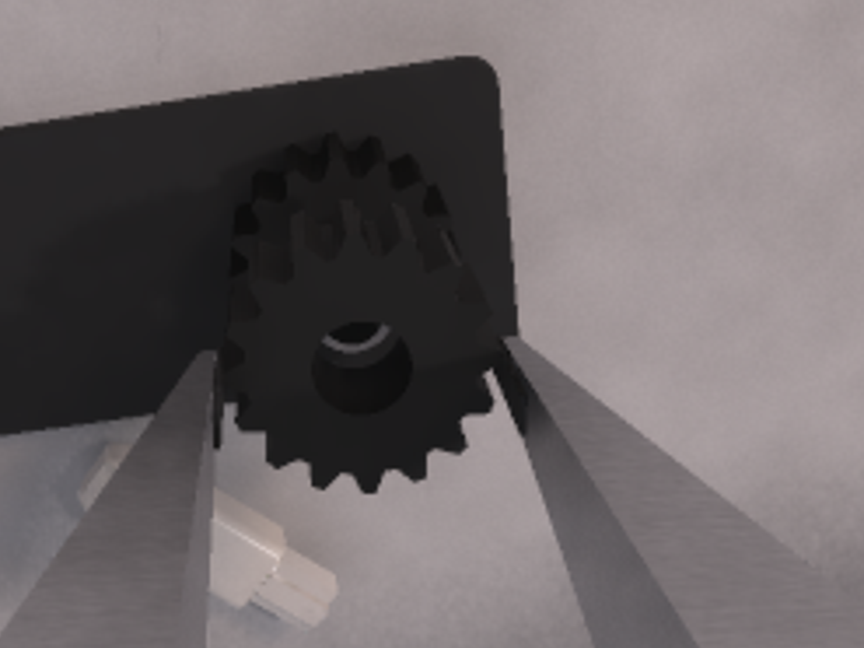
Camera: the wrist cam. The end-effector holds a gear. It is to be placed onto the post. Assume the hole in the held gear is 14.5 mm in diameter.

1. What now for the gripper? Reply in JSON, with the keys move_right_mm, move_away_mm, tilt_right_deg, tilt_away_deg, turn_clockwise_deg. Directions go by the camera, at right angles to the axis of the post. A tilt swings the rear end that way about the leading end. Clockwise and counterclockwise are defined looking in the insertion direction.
{"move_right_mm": 0.0, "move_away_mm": 0.0, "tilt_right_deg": 0, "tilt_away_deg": 2, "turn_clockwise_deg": 0}

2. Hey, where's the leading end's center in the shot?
x=353, y=325

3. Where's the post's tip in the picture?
x=352, y=316

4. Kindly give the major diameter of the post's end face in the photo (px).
62 px

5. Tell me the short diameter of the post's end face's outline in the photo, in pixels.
57 px

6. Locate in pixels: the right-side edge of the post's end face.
x=383, y=311

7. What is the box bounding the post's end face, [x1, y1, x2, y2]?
[321, 287, 383, 345]

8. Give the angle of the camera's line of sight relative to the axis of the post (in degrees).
22 degrees

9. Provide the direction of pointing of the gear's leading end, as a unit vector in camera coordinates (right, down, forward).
[0.00, -0.39, 0.92]

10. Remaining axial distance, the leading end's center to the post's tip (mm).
3.8 mm

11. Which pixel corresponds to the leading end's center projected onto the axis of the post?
x=353, y=325

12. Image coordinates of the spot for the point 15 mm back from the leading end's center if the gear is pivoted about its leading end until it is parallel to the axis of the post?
x=360, y=363

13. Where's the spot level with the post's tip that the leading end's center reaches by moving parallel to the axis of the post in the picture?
x=352, y=316

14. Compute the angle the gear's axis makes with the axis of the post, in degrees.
2 degrees
